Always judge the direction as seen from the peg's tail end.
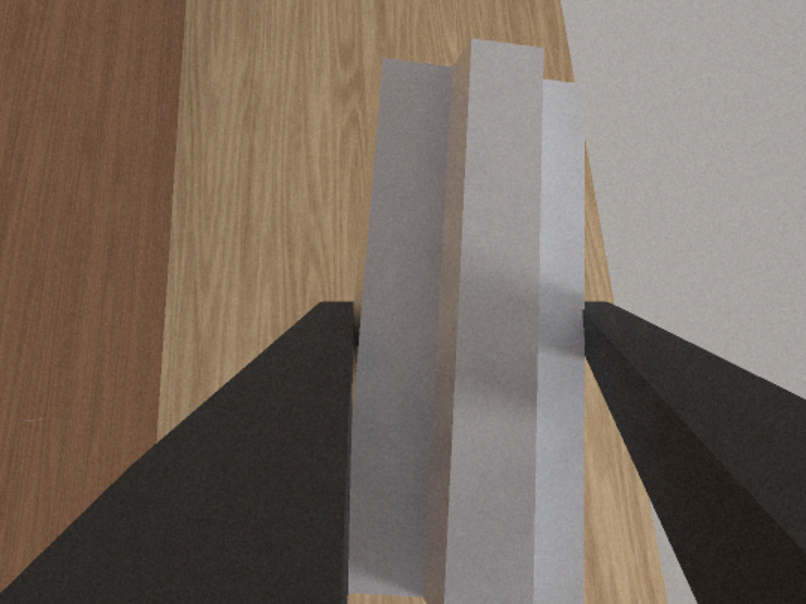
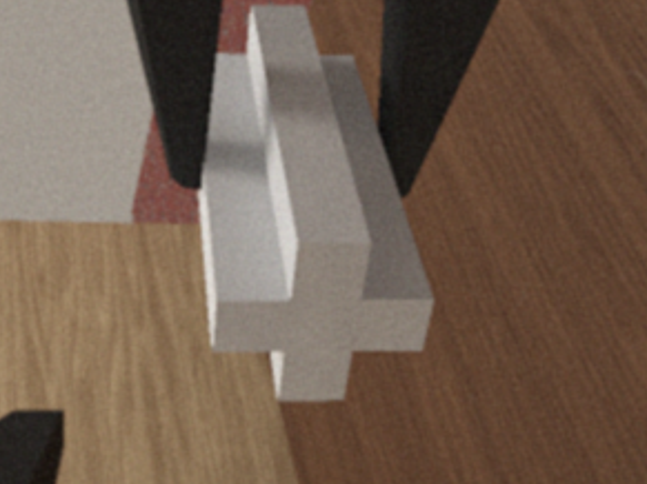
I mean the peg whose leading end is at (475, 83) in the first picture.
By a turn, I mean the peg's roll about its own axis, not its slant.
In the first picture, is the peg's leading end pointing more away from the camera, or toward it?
Away
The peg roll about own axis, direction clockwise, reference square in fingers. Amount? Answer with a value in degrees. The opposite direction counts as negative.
7
